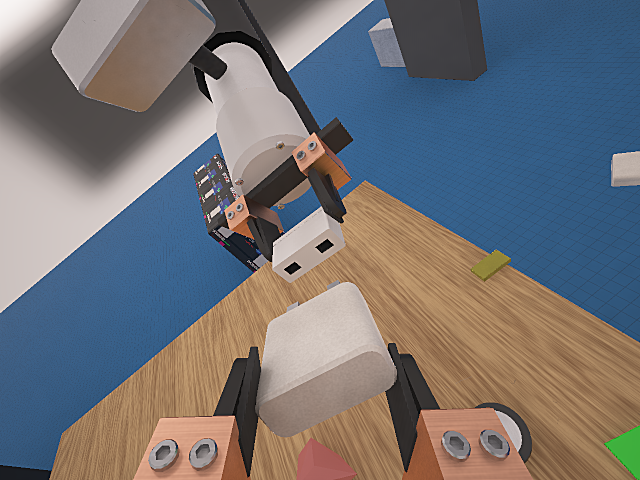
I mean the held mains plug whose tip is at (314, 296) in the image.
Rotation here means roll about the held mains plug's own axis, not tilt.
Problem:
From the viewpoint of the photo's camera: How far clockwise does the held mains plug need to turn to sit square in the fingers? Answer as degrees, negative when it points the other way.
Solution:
29
